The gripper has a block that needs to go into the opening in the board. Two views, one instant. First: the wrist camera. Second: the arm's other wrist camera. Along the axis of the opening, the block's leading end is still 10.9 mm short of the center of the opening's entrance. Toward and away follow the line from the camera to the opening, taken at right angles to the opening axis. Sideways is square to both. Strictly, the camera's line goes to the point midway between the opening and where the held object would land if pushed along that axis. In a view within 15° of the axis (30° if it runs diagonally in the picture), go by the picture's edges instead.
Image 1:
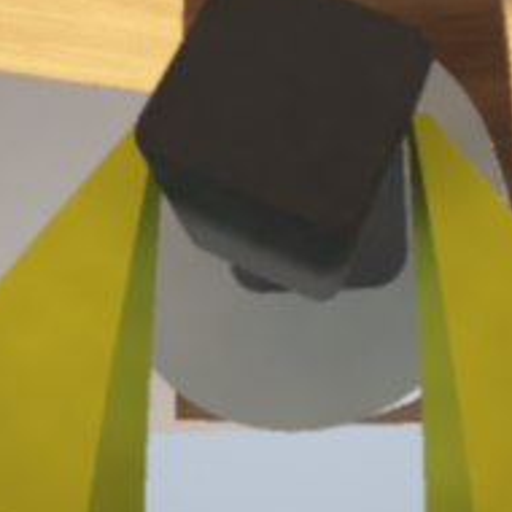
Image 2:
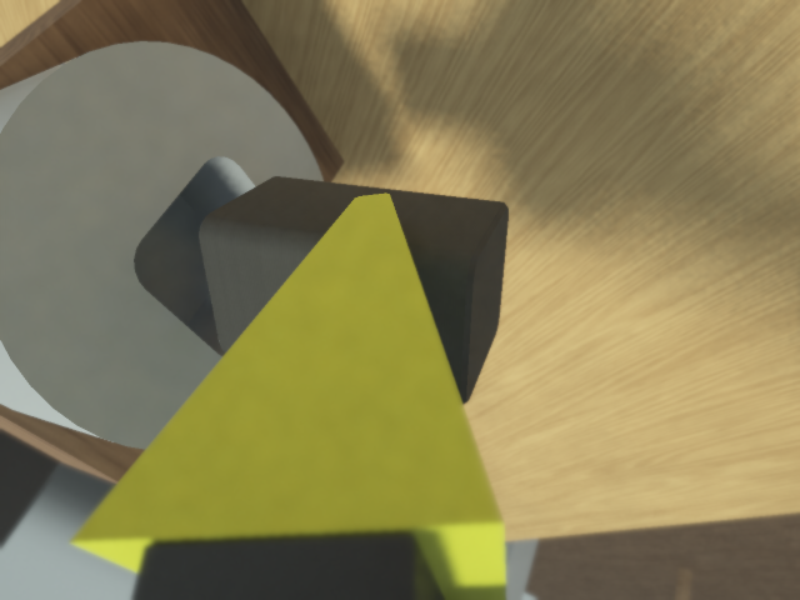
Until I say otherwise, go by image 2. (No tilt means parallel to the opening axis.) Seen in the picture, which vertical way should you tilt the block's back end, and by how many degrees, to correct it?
Up, 9.0°
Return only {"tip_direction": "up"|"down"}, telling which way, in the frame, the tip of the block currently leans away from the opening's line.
{"tip_direction": "up"}
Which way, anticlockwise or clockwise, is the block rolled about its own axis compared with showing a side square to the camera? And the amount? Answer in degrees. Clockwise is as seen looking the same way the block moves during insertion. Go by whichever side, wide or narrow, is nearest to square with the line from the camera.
anticlockwise, 30.1°
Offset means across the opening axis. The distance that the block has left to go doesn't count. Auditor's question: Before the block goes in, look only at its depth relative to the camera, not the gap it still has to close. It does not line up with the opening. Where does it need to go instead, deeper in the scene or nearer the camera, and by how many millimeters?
Deeper in the scene, 2.8 mm
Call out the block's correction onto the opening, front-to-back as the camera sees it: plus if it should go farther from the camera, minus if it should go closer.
+2.8 mm
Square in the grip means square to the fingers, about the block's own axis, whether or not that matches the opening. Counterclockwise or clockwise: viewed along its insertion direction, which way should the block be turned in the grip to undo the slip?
It should be turned counterclockwise in the grip.
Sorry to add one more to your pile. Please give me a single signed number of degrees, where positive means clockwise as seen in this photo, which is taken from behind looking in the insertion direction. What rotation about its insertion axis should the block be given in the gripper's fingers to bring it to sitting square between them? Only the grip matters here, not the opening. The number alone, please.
-24.6
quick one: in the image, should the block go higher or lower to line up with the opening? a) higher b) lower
a
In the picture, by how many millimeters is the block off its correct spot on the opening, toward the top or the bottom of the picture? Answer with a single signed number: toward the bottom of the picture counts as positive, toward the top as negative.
+0.6 mm
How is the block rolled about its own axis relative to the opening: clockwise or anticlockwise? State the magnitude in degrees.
clockwise, 24.6°
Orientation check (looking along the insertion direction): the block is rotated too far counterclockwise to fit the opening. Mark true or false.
False
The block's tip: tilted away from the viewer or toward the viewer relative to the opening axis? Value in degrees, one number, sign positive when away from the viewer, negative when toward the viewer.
-16.9
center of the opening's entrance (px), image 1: x=314, y=198
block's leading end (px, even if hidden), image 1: x=290, y=201
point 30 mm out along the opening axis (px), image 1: x=263, y=166
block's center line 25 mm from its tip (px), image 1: x=289, y=159
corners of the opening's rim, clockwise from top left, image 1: x=230, y=120, x=401, y=100, x=409, y=286, x=229, y=294
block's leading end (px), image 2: x=250, y=261
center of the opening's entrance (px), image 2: x=229, y=259
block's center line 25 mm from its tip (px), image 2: x=352, y=278
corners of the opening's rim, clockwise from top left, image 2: x=221, y=143, x=309, y=254, x=237, y=370, x=119, y=266
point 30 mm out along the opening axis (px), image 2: x=321, y=257
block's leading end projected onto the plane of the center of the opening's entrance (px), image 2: x=219, y=262
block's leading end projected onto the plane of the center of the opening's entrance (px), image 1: x=307, y=210
